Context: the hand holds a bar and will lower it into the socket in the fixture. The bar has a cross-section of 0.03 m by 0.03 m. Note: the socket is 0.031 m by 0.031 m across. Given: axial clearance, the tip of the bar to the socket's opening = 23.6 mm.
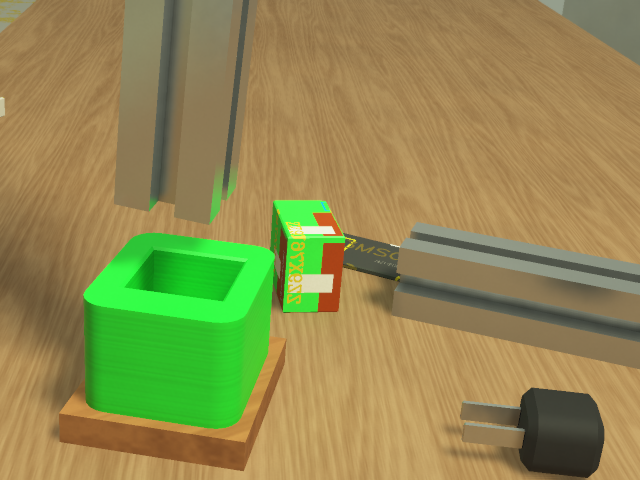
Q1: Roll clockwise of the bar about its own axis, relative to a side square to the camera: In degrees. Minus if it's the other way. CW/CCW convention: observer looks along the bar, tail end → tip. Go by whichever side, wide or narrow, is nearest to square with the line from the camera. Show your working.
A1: Across its tip, its midline runs from (131, 185) to (223, 205)
Square to the camera, that would run from (128, 190) to (225, 199)
So it's rolled about 16° clockwise
Answer: +16
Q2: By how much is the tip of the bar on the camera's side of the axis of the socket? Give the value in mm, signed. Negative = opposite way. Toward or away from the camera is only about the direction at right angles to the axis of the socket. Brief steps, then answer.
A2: Tip at (177, 195), socket at (186, 272)
Gap along the axis ≈ 23.6 mm
Pushed straight in, it lands at (175, 263)
Its miss has a component of 8.2 px away from the camera
Scale that way ≈ 1.32 px/mm
Offset = 8.2 / 1.32 = 6.2 mm
Answer: -6.2
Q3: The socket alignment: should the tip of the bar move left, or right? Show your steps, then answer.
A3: Tip at (177, 195), socket at (186, 272)
Gap along the axis ≈ 23.6 mm
Pushed straight in, it lands at (175, 263)
Its miss has a component of 11.1 px left
Scale that way ≈ 3.16 px/mm
Offset = 11.1 / 3.16 = 3.5 mm
Answer: right
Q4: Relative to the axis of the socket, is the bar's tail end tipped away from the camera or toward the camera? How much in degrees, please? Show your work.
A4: Tip at (177, 195)
50 mm back along its center line: (190, 39)
If it were straight, that would be at (180, 35)
The difference has a component of 2.8 px toward the camera
At about 0.72 px/mm, that's 2.8 / 0.72 = 3.9 mm
Its tail end leans asin(3.9 / 50) = 4° that way, so its tip points away from the camera
Answer: toward, 4 degrees
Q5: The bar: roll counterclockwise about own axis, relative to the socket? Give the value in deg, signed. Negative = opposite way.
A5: -2
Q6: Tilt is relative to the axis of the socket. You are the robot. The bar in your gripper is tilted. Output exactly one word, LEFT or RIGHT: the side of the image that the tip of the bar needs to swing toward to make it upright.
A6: RIGHT
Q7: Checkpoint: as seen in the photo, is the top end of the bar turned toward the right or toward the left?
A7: right
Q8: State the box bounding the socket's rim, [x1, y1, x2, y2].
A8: [123, 247, 245, 299]
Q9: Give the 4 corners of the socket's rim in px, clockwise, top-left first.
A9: (154, 247), (245, 259), (222, 299), (123, 286)
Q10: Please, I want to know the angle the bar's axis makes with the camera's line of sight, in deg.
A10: 65 degrees
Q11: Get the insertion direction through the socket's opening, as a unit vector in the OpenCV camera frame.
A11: [-0.08, 0.92, 0.39]
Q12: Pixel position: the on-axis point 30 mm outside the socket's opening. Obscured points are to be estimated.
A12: (188, 183)
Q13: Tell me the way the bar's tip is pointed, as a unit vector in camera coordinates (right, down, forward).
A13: [-0.14, 0.88, 0.45]
